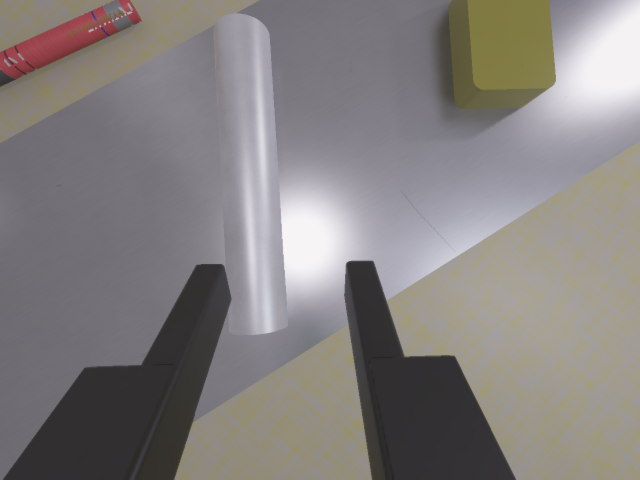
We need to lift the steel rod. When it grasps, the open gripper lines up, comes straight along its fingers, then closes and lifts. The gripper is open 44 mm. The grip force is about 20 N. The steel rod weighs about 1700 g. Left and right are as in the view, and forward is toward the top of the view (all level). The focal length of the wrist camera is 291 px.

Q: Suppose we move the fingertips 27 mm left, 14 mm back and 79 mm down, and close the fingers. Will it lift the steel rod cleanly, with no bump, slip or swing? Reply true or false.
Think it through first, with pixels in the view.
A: Open fingertips: [221, 294] and [290, 292]
Their height above the table: 23 mm
Way in: clear.
The fingers overlap it by 24 mm from their tips.
Width at the pads: 37 mm
Once gripped, the pads press on it about 5° from head-on.
Weight: about 1700 g
Center of mass: [250, 177]
That's more twist than the pads can resist.
Answer: false
